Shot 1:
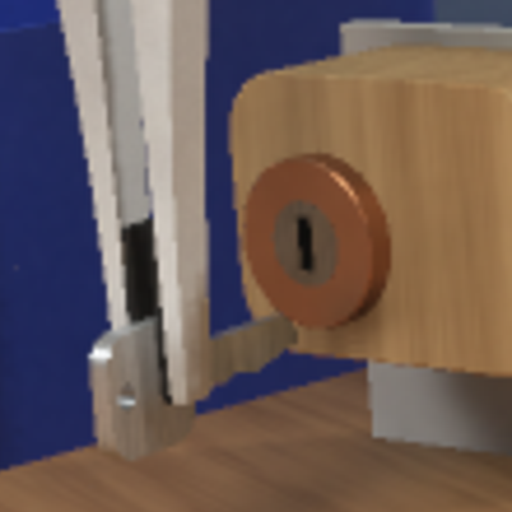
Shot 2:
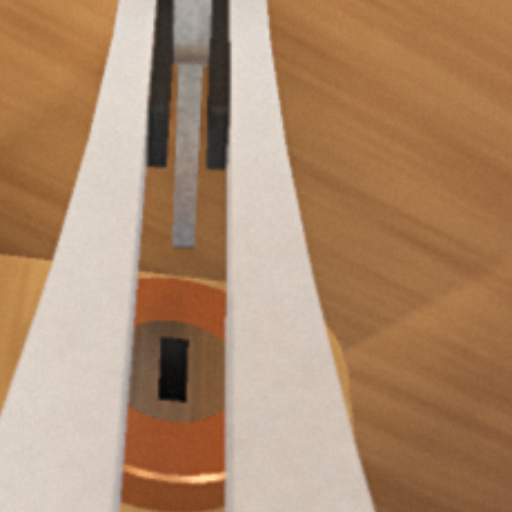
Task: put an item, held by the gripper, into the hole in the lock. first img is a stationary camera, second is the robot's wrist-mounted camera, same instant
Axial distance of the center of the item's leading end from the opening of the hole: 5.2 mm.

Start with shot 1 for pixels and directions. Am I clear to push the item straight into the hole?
Not yet. Swing the item's tail end 6.2° away from the camera, pivoting on its tip. Move the item 14 mm up in the image and 4 mm towards the camera. Then push it straight in.
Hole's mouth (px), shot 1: (305, 244)
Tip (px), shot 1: (291, 336)
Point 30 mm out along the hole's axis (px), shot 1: (176, 280)
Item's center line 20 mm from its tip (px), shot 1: (215, 362)
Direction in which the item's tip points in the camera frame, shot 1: [0.48, -0.19, 0.85]
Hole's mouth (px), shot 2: (173, 369)
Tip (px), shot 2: (183, 241)
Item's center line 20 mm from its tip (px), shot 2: (189, 95)
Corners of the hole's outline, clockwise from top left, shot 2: (160, 336), (188, 339), (186, 403), (157, 400)
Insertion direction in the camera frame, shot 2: [-0.15, 0.84, 0.52]
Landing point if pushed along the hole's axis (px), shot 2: (177, 276)
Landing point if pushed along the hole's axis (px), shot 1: (312, 329)
